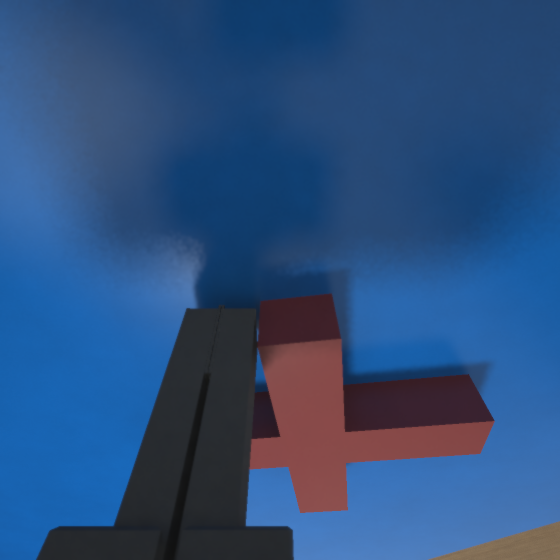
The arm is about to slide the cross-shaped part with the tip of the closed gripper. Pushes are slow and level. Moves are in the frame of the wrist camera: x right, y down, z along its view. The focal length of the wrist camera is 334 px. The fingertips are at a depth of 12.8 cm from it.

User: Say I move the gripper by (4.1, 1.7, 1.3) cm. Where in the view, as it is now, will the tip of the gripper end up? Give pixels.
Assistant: (328, 362)

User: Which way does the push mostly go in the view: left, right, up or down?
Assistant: right

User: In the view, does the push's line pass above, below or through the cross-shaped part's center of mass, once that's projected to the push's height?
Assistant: Above it

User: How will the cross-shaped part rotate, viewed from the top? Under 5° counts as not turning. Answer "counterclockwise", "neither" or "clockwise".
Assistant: clockwise
